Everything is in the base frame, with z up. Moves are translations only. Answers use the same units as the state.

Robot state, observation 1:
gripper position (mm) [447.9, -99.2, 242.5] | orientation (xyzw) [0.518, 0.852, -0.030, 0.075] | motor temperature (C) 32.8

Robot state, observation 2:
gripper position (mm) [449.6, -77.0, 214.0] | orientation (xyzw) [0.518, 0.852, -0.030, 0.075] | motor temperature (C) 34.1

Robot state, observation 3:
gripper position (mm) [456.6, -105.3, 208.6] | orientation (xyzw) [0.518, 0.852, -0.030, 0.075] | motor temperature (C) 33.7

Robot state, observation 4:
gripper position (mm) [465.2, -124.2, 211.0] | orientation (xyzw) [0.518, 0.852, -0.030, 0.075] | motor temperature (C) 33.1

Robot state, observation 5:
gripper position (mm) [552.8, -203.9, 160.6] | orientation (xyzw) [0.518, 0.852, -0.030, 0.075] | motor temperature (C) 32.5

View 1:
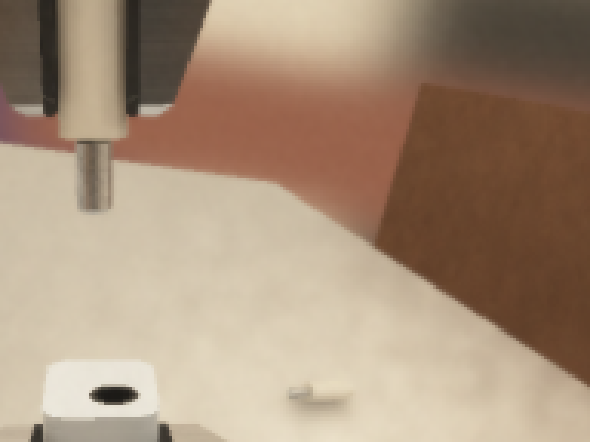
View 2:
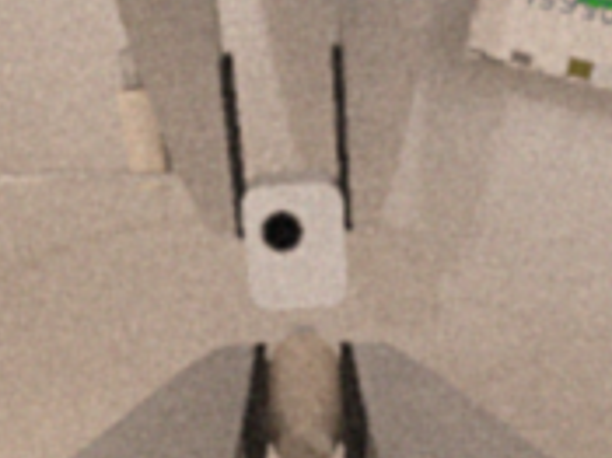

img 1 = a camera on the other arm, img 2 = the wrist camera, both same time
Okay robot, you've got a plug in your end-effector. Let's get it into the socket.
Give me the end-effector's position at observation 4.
[465.2, -124.2, 211.0]
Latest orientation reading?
[0.518, 0.852, -0.030, 0.075]
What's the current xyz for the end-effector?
[552.8, -203.9, 160.6]
